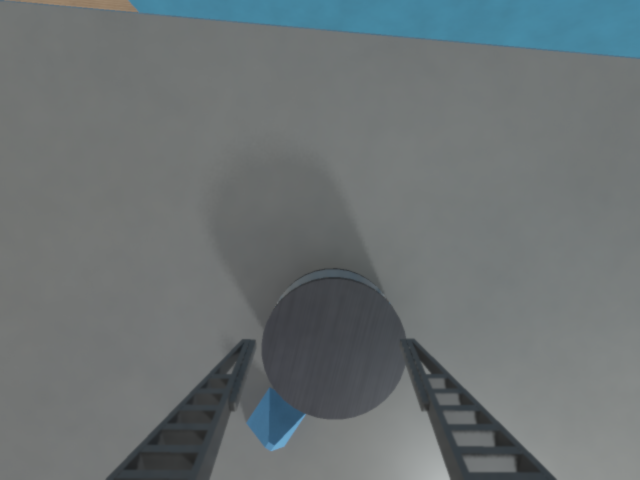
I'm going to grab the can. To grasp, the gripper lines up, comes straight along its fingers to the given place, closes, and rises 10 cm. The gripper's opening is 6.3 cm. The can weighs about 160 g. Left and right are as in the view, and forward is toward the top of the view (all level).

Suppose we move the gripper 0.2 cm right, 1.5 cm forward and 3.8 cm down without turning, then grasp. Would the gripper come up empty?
Yes

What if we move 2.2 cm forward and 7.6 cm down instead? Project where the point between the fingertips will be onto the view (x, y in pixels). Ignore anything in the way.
(327, 264)

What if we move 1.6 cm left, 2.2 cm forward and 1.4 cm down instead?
(294, 285)
